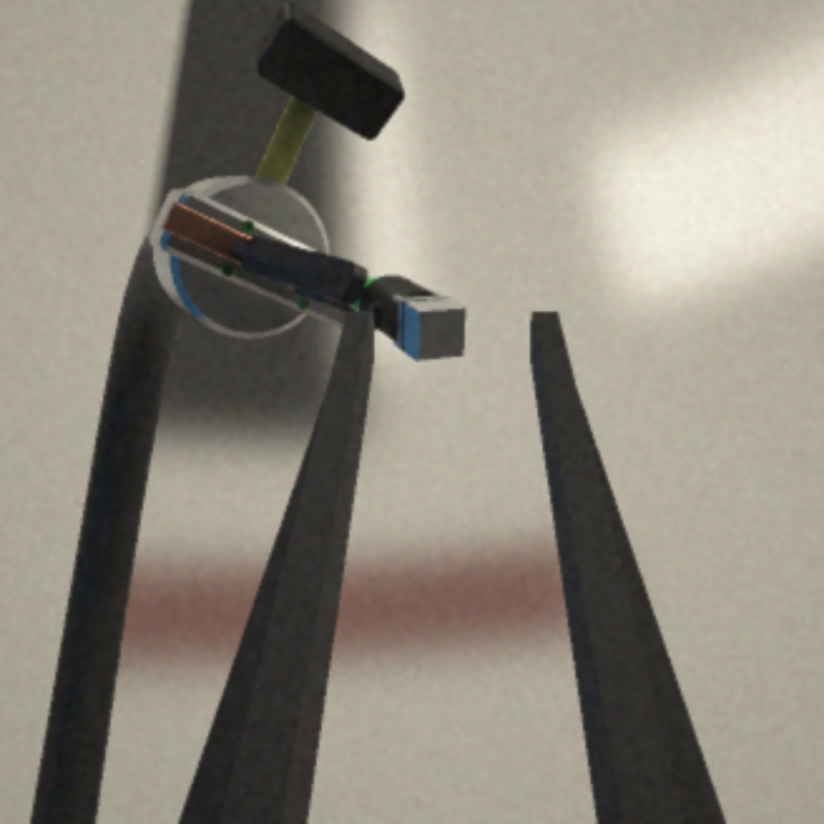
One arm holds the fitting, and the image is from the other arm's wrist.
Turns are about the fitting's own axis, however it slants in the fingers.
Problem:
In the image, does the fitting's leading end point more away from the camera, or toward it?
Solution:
toward
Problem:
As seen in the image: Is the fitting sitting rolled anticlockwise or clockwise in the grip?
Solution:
anticlockwise
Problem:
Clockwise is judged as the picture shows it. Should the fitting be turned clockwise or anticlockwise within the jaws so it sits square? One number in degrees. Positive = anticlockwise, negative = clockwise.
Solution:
-28
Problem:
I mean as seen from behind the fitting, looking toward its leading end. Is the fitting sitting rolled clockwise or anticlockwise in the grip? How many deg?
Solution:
clockwise, 28 degrees
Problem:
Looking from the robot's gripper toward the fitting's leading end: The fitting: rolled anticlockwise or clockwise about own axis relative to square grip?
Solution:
clockwise
